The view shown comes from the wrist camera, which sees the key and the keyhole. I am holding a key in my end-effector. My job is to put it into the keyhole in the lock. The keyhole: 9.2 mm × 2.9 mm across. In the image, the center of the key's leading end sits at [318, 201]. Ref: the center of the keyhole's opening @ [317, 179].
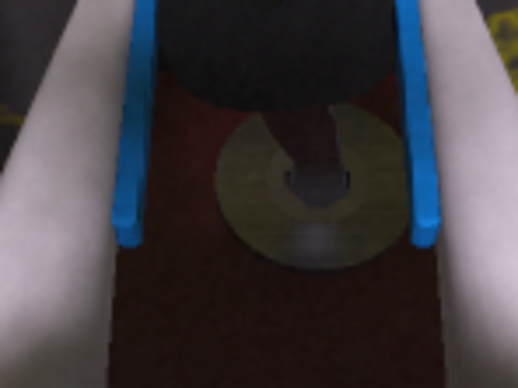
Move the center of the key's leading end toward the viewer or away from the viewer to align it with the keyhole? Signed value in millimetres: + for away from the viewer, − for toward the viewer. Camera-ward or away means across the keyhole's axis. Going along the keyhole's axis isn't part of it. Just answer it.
6
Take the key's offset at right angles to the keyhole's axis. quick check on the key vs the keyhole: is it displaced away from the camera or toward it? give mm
toward the camera, 6 mm
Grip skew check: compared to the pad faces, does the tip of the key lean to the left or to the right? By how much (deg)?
right, 8.9 degrees
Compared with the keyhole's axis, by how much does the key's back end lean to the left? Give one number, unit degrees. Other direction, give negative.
11.1
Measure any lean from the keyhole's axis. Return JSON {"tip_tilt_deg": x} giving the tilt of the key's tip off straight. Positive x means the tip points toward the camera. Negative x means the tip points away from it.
{"tip_tilt_deg": -1.6}
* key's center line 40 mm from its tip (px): [272, 10]
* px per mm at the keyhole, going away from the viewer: 5.9
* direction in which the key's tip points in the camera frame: [0.16, 0.66, 0.73]
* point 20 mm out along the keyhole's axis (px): [328, 95]
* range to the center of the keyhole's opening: 15.4 cm
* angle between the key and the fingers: 89.8 degrees
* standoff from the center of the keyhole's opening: 3 mm
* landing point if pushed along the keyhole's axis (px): [317, 214]
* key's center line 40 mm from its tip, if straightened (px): [345, 7]
